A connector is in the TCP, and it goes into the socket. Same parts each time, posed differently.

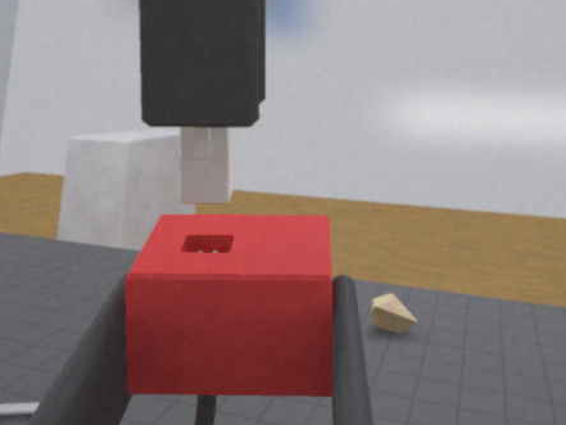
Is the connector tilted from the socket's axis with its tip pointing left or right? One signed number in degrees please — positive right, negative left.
0

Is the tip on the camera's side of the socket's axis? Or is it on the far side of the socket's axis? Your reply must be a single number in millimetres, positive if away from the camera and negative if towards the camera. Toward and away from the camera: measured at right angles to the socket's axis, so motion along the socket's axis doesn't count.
0.0

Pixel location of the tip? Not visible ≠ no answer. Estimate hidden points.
(207, 197)

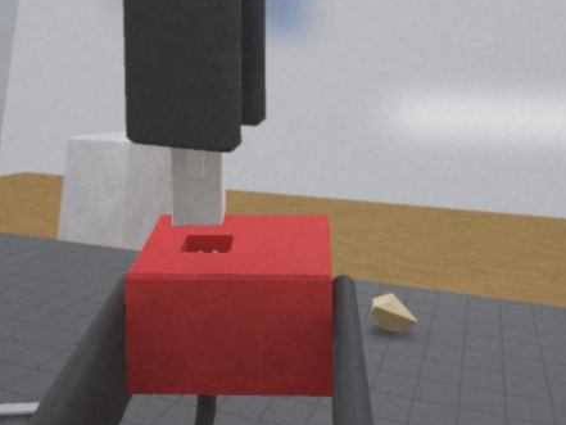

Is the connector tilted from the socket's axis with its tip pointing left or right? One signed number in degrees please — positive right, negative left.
0

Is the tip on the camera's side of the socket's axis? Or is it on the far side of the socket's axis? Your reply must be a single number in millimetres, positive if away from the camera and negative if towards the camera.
-3.2

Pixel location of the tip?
(199, 219)

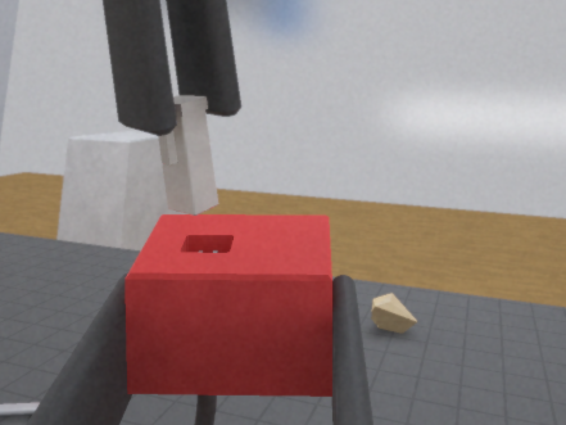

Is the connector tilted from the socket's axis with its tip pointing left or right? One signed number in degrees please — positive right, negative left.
+7

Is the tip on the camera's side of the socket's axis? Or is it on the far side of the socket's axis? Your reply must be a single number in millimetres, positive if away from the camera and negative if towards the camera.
-1.4

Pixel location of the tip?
(193, 207)

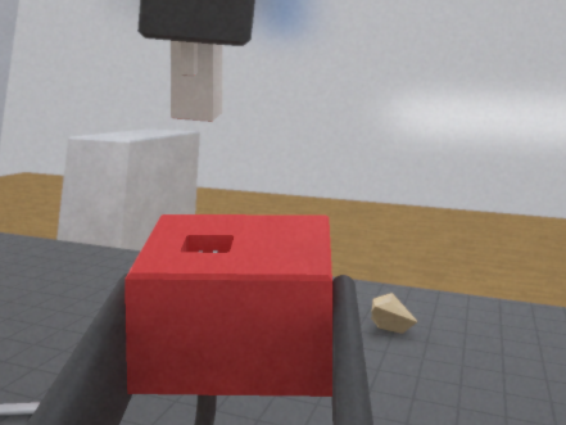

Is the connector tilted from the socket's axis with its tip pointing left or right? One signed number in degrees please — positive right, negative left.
-1

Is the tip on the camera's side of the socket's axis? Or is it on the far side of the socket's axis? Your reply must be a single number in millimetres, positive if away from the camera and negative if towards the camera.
+5.3

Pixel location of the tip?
(196, 116)

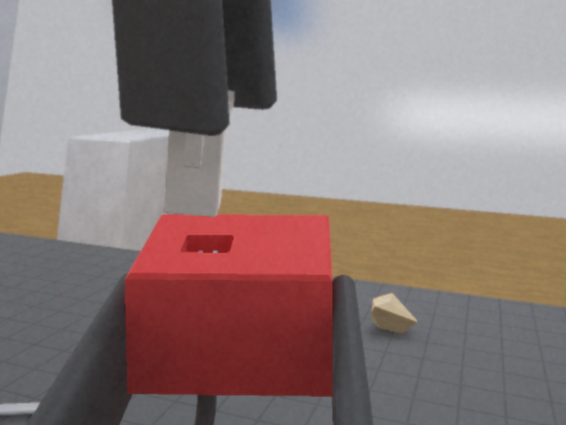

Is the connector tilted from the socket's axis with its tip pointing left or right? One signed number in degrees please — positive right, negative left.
-5

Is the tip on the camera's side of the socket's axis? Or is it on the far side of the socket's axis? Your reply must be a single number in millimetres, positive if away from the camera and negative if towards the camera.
-9.0

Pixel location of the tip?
(192, 207)

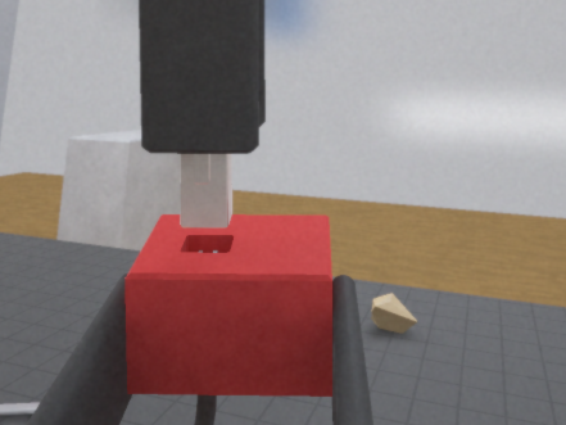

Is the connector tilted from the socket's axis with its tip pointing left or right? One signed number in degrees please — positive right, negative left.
0

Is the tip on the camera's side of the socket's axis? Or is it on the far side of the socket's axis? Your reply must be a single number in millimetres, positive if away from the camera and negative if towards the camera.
+0.2

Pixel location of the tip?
(207, 220)

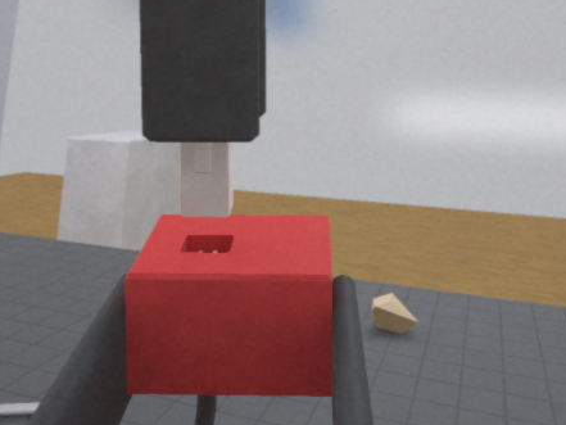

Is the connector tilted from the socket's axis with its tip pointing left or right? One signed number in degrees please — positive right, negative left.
0

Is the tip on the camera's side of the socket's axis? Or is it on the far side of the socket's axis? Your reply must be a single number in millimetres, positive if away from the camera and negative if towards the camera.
0.0

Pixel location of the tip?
(207, 210)
